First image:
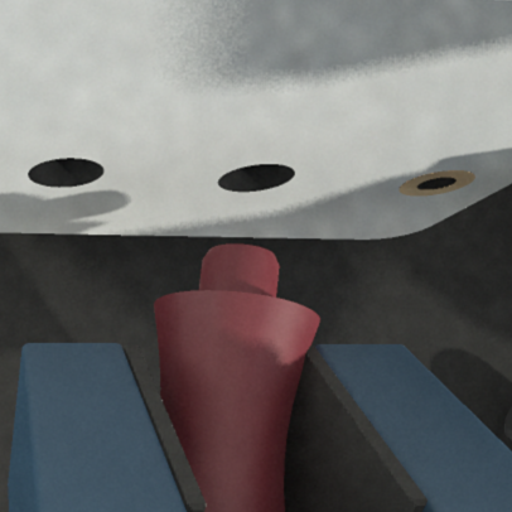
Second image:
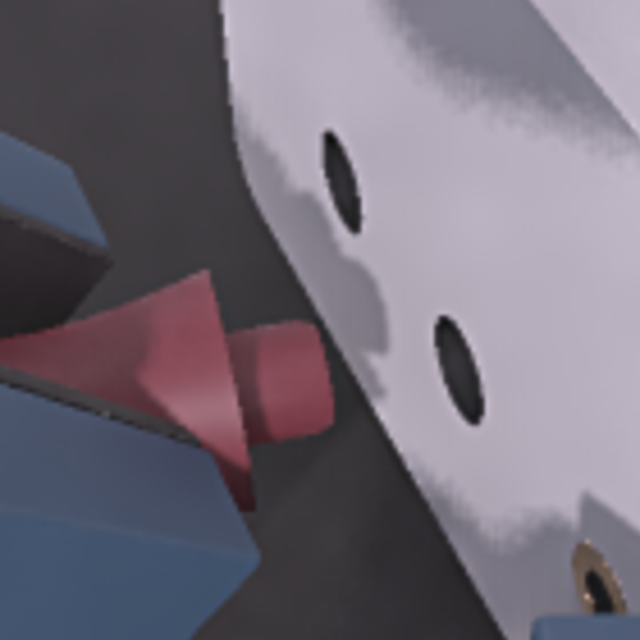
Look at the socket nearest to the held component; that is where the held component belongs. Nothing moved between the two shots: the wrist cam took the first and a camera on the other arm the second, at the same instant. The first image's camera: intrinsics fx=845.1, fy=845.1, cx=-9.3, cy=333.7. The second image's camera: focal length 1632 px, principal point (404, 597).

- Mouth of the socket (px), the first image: (255, 178)
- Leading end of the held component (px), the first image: (241, 254)
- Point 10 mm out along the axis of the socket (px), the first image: (263, 266)
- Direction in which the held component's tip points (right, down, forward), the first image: [0.17, -0.97, 0.19]
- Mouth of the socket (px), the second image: (458, 370)
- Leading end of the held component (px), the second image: (323, 373)
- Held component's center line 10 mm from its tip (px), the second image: (179, 401)
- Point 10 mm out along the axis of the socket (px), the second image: (325, 414)
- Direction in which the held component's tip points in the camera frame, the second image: [0.97, -0.21, 0.11]
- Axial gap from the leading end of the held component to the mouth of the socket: 9.0 mm
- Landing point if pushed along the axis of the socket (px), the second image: (442, 335)
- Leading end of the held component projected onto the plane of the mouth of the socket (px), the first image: (234, 174)
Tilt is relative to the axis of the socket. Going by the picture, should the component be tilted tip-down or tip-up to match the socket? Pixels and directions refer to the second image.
tip-up
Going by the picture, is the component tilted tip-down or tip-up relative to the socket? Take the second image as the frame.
tip-down
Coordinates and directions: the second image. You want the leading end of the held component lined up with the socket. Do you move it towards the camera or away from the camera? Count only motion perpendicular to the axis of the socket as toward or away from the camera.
Towards
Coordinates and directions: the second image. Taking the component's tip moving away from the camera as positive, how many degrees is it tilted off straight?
-8°
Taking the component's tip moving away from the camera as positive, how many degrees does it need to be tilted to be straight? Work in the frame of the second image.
8°
